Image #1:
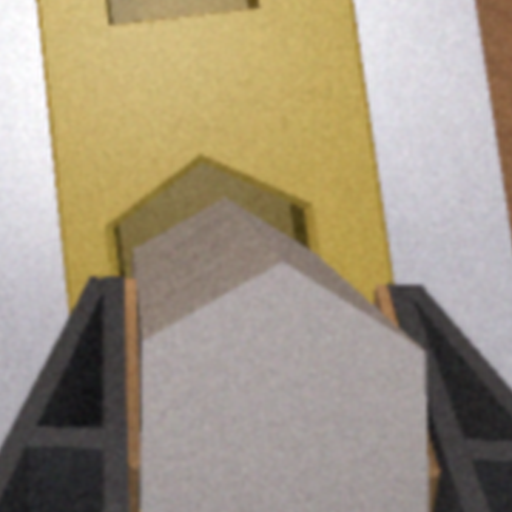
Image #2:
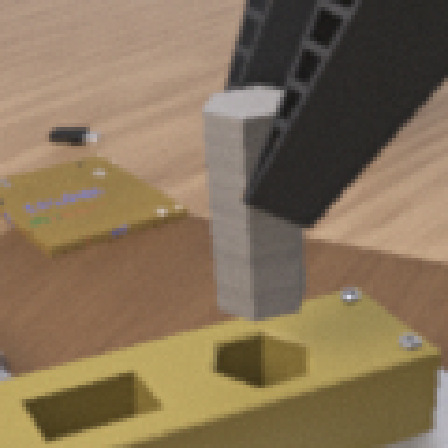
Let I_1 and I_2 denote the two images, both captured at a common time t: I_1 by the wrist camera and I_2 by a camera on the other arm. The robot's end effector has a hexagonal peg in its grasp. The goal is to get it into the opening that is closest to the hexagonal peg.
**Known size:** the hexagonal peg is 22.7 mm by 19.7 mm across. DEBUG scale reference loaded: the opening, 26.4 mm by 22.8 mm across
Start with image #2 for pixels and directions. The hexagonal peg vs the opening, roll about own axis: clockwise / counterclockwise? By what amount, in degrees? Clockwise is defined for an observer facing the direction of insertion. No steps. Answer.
8° clockwise

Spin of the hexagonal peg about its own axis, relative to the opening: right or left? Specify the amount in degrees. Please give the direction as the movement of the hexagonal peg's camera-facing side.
8° left

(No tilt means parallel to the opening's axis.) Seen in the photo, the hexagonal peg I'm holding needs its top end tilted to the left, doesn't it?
No

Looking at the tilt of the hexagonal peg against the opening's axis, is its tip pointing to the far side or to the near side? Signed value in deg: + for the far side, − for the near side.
0

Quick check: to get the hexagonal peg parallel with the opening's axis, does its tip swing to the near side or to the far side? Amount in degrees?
0°

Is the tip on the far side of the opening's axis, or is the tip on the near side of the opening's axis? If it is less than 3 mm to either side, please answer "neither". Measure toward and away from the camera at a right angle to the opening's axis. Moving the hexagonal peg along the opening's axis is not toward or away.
neither

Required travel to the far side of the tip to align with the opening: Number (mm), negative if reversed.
0
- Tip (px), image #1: x=225, y=308
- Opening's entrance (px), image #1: x=216, y=277
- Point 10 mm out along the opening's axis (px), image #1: x=221, y=295
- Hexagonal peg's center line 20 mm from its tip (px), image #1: x=243, y=346
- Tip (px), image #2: x=262, y=299
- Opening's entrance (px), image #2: x=262, y=357
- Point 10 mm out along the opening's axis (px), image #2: x=262, y=322
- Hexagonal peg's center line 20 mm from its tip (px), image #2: x=258, y=223
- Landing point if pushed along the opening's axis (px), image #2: x=262, y=356
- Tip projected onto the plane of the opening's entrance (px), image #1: x=216, y=277

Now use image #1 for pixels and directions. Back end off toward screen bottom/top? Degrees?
Toward screen top, 3°

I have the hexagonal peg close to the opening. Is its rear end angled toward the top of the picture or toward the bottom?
Top
